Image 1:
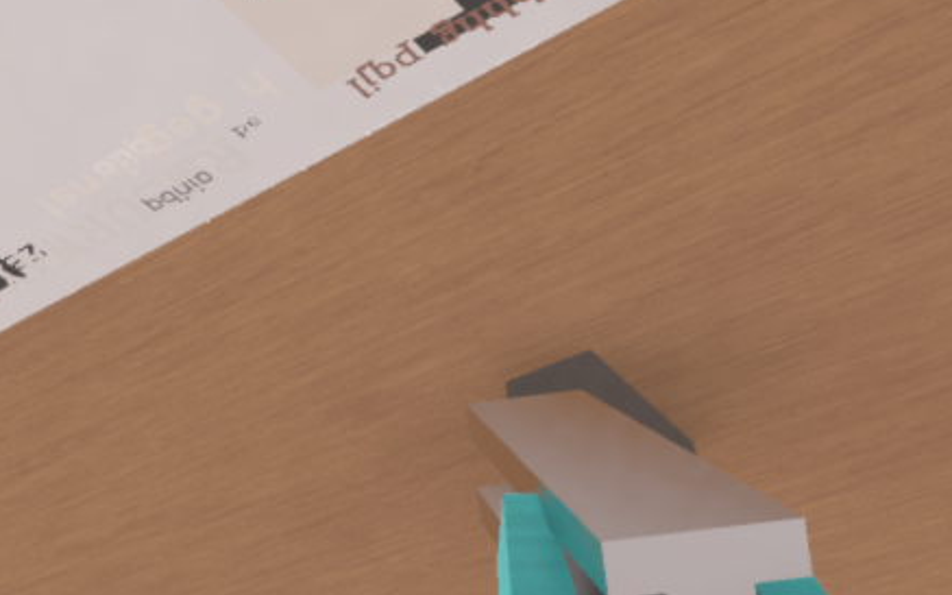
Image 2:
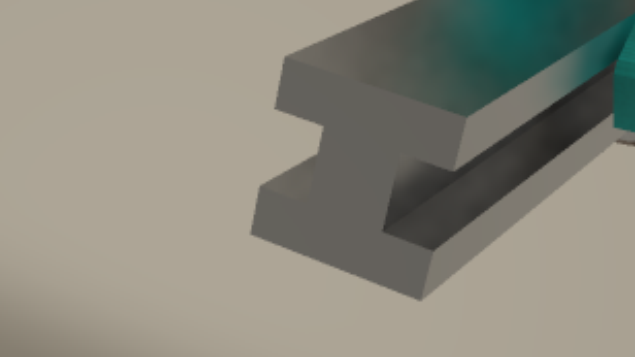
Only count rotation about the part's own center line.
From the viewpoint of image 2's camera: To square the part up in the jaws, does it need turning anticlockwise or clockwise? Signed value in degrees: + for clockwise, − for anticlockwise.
-6
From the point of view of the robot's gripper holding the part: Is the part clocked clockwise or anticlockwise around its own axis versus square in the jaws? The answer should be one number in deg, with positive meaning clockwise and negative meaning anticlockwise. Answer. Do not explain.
-6
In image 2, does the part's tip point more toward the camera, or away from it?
Toward
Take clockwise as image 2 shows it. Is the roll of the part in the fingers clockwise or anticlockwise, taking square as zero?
Clockwise
